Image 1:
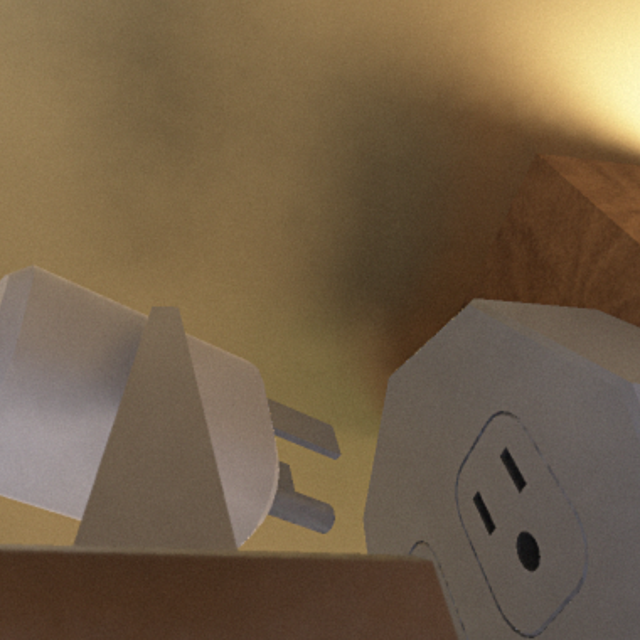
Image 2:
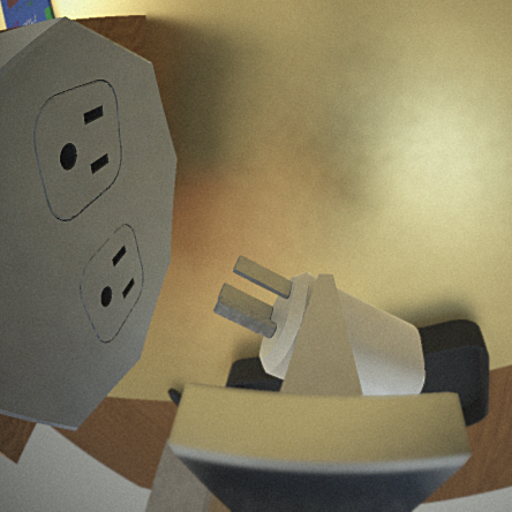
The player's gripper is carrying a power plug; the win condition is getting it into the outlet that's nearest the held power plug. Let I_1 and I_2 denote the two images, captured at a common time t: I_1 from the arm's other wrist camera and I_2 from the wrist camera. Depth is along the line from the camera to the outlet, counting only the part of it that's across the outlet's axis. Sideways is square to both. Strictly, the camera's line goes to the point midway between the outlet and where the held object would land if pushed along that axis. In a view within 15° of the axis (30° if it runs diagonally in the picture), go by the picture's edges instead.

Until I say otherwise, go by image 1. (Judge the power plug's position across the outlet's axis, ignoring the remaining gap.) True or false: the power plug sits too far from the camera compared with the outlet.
True

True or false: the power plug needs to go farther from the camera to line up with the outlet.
False

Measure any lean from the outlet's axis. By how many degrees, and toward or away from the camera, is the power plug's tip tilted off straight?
21 degrees, away from the camera.

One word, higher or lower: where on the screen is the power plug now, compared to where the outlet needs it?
higher

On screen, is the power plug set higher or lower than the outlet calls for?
higher

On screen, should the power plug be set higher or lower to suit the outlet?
lower

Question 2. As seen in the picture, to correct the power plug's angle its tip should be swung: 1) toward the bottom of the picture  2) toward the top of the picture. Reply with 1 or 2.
2

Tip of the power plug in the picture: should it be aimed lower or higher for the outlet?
higher
